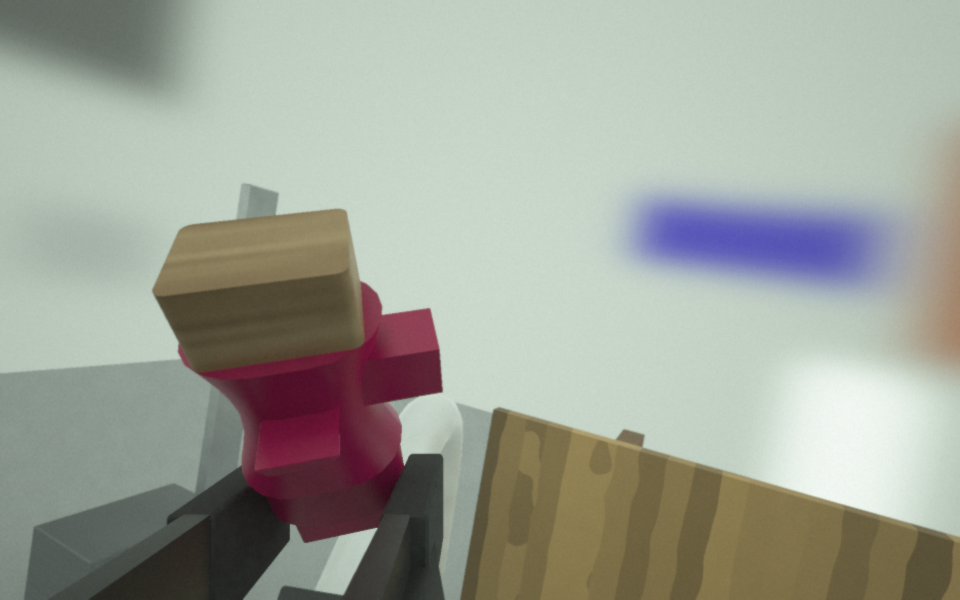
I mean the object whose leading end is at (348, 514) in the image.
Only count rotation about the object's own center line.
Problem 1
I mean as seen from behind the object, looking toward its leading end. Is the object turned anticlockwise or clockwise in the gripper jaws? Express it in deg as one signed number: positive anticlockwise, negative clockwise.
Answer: 13
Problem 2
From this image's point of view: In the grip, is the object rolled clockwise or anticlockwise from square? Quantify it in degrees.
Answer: 13 degrees anticlockwise
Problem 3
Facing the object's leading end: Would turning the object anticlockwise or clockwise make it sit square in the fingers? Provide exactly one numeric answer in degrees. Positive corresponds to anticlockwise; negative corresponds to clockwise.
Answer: 13
